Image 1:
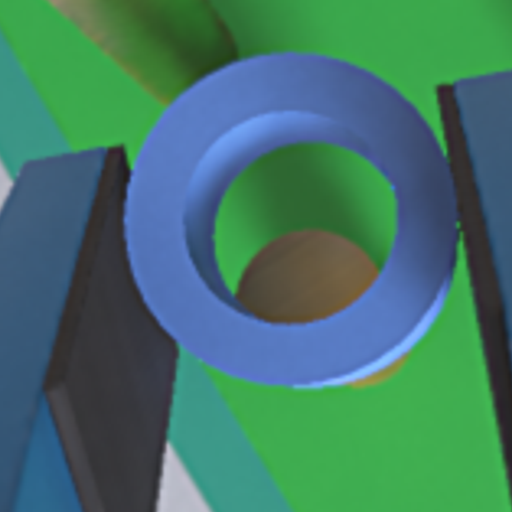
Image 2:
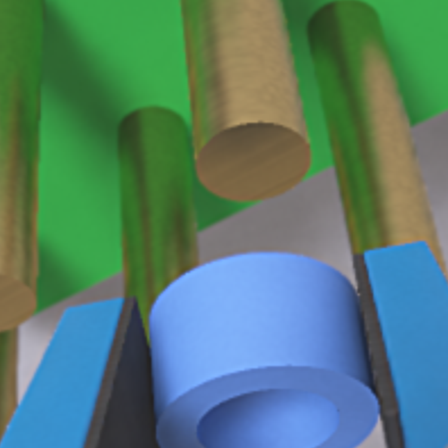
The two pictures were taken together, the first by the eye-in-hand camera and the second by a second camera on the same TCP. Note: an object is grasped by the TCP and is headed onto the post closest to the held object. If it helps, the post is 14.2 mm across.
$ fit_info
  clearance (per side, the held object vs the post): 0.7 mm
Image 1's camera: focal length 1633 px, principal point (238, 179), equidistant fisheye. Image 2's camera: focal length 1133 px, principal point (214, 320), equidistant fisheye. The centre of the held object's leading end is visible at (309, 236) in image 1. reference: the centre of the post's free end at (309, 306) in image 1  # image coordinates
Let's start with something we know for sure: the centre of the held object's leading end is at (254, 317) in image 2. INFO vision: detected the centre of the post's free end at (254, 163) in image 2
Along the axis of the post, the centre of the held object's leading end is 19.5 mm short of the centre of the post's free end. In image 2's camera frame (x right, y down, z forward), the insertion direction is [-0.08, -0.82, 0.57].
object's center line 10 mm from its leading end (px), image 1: (295, 223)
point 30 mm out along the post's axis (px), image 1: (269, 284)
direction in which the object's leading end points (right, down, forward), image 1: [0.14, 0.13, 0.98]
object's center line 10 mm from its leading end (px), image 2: (264, 391)
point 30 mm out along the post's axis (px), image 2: (282, 372)
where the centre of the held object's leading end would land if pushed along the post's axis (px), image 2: (238, 189)
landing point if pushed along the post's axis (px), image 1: (330, 256)
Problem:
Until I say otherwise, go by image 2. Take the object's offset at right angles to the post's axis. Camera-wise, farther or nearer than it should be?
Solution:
Farther
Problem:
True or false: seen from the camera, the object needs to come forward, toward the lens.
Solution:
True
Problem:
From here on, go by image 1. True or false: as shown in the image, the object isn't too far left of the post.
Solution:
True
